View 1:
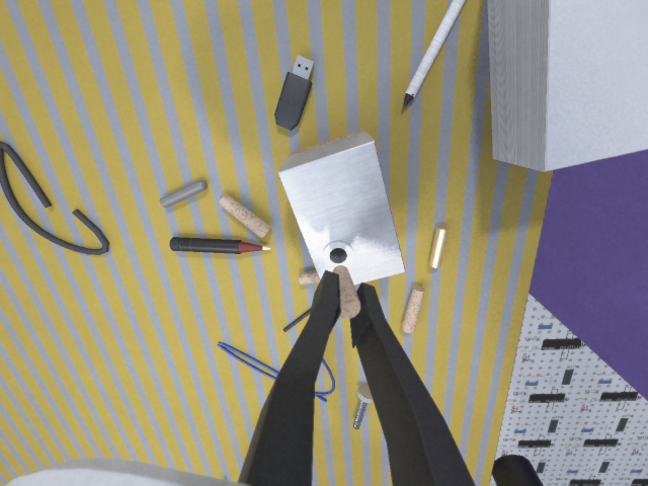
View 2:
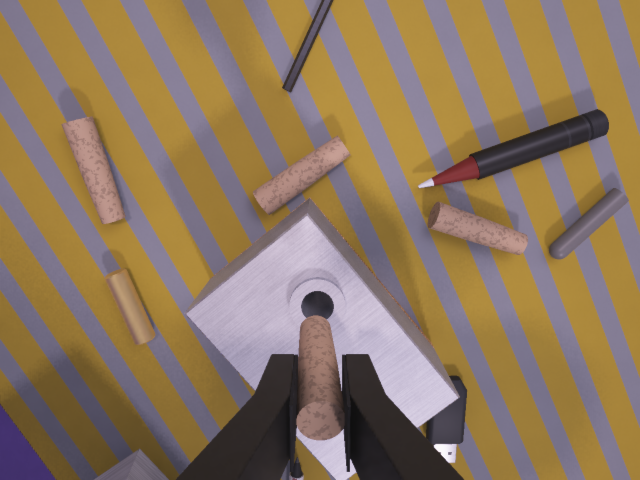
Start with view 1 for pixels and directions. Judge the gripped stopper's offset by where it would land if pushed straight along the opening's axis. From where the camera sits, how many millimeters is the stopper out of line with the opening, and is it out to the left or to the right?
1 mm, to the right
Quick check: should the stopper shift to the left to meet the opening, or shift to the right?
It should shift to the left.
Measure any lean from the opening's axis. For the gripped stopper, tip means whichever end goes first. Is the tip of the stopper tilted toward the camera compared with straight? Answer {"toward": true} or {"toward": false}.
{"toward": false}
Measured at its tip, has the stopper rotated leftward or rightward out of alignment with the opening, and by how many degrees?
Leftward, 3°
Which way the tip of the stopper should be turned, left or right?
It should be turned to the right.
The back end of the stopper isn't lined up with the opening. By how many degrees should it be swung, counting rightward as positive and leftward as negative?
-3°
